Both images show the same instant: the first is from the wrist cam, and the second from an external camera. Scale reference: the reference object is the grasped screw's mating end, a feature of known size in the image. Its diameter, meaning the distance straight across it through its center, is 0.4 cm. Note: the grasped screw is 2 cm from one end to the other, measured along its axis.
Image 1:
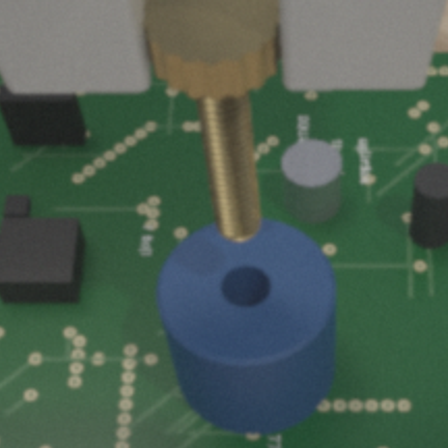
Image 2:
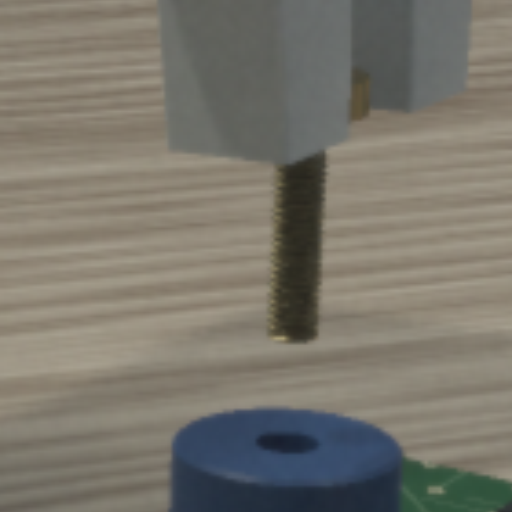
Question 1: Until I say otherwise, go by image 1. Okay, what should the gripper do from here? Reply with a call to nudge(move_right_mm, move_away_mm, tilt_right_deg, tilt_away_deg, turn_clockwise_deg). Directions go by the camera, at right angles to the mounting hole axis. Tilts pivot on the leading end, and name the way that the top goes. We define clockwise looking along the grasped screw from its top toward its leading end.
nudge(0.0, 0.0, 0, 0, 0)
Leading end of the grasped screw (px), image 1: (238, 224)
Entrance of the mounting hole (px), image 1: (246, 286)
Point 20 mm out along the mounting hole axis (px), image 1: (224, 112)
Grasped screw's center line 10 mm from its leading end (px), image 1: (226, 131)
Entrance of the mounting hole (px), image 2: (287, 442)
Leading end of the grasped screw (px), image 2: (292, 336)
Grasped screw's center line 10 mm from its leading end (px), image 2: (298, 205)
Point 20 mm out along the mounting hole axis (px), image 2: (299, 182)
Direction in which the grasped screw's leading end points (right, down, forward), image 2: [-0.04, 0.97, 0.22]
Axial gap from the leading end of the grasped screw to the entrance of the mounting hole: 8 mm
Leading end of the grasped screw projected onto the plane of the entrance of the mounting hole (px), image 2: (287, 442)
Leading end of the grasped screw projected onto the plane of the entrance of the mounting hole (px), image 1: (246, 286)
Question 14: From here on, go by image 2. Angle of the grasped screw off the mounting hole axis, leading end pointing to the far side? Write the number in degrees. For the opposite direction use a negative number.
0
